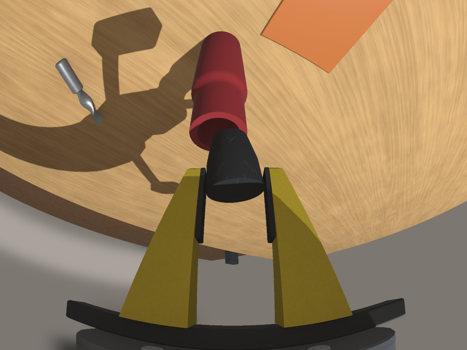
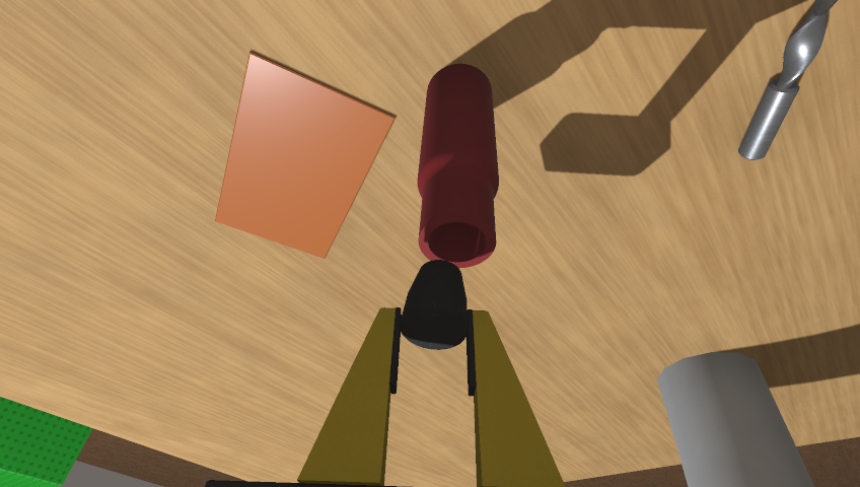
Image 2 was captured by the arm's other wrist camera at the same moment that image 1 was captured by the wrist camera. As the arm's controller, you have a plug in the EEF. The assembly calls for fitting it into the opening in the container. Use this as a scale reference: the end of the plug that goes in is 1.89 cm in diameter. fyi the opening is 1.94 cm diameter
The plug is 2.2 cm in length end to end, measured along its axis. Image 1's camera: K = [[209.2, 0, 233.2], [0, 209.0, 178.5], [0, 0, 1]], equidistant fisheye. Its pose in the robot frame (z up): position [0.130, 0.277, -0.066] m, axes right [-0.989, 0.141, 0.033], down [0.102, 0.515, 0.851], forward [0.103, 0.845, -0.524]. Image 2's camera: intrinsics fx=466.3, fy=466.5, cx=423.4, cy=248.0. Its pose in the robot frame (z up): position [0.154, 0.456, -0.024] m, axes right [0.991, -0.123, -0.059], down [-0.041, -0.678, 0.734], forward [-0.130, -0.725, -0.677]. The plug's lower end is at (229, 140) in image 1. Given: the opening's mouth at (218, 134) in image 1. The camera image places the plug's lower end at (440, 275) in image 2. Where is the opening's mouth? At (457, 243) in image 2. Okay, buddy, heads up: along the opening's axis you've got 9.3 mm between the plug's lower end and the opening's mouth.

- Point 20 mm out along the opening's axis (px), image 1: (217, 171)
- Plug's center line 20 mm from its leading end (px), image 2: (433, 323)
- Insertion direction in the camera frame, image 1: [-0.03, -0.85, 0.52]
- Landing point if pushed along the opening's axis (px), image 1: (229, 124)

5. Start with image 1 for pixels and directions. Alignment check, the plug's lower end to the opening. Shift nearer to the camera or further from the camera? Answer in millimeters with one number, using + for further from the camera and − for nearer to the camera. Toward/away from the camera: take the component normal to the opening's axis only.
6.1
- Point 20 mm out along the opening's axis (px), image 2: (456, 290)
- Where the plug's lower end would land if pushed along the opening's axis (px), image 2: (441, 254)

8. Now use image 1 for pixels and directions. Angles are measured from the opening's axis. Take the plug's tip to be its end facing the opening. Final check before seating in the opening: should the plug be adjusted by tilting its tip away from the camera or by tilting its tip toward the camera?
It should be adjusted by tilting its tip 4° away from the camera.

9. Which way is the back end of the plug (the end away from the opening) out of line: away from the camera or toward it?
Away from the camera
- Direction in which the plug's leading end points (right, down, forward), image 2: [0.13, -0.68, 0.72]

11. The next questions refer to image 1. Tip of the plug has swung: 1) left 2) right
1

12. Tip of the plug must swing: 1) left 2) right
2
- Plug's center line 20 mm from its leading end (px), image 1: (235, 185)
